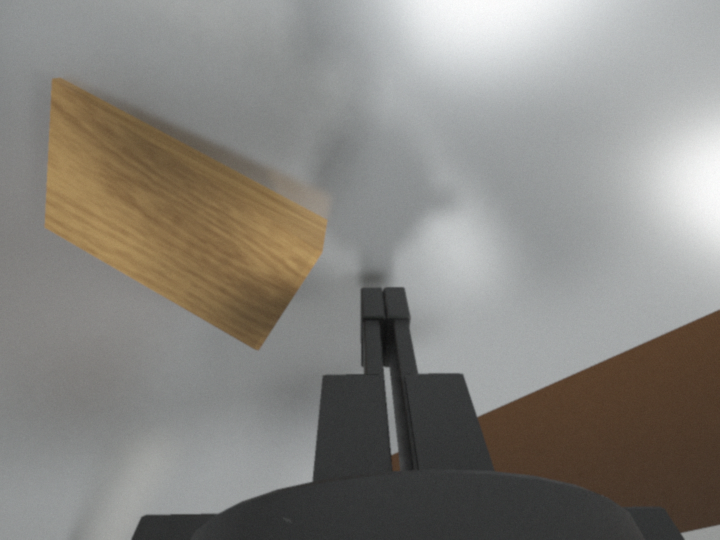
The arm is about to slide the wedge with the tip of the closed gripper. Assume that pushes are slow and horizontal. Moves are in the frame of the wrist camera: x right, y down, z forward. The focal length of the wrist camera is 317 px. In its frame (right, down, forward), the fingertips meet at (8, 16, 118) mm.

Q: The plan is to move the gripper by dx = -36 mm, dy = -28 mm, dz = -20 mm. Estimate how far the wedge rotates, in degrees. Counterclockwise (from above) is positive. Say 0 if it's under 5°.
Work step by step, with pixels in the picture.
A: The push goes from (381, 313) to (269, 232).
In the picture, it goes mostly left.
The center of mass is at (211, 245). Projected to the push's height, it's at (202, 258).
The push's line passes above the center of mass.
Pushing left, above the center of mass, turns it counterclockwise.
Answer: 29

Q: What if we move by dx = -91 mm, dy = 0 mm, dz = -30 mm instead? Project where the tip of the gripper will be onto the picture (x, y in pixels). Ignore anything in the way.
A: (60, 327)
